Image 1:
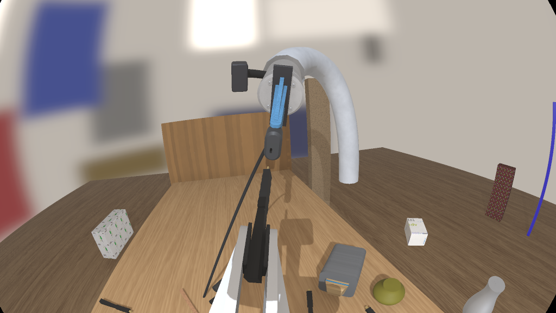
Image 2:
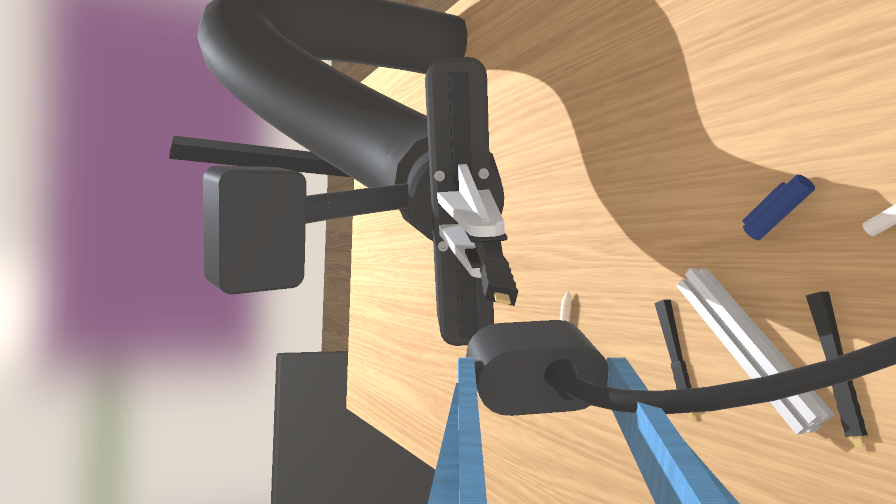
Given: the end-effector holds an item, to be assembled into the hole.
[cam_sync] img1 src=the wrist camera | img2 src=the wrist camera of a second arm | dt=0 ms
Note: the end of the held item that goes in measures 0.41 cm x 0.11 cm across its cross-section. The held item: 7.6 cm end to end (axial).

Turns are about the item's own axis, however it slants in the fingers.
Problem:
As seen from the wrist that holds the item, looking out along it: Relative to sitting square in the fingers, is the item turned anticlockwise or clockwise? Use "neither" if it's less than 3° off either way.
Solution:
Anticlockwise
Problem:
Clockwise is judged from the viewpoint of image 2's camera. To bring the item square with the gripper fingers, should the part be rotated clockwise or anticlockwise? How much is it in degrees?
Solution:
Anticlockwise, 14.8°
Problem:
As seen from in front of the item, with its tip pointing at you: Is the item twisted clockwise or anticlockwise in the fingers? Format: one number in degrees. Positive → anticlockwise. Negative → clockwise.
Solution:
-14.8
